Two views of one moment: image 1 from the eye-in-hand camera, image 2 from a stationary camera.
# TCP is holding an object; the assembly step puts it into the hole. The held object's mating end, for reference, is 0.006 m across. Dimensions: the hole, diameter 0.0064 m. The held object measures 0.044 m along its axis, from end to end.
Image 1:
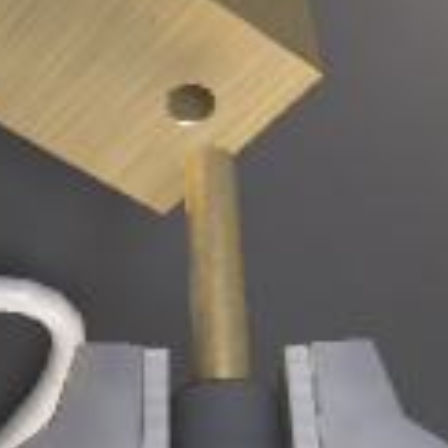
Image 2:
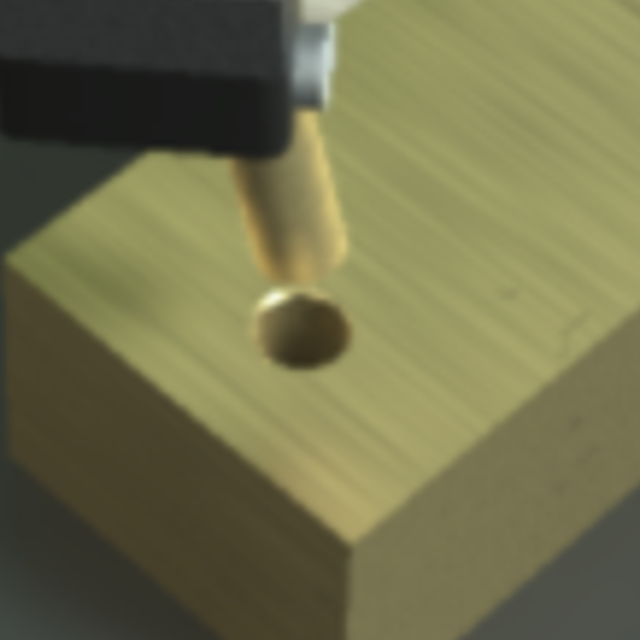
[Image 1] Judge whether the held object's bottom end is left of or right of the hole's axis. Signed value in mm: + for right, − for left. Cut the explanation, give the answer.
2.0
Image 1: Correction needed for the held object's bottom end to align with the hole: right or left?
Left
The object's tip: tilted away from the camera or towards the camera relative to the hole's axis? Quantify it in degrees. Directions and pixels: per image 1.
Towards, 11.6°
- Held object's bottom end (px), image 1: [208, 157]
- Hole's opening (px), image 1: [190, 104]
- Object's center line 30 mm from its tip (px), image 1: [222, 389]
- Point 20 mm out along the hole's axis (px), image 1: [193, 217]
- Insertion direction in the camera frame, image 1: [0.00, -0.55, 0.83]
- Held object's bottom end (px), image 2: [301, 253]
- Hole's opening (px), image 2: [301, 329]
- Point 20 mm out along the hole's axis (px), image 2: [310, 121]
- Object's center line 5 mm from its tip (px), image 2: [287, 201]
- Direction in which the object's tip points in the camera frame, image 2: [0.21, 0.77, 0.61]
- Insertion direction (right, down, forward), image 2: [0.00, 0.78, 0.63]
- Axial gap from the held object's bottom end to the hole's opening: 9.9 mm
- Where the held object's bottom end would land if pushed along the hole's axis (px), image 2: [297, 353]
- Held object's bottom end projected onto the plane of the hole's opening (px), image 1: [206, 105]
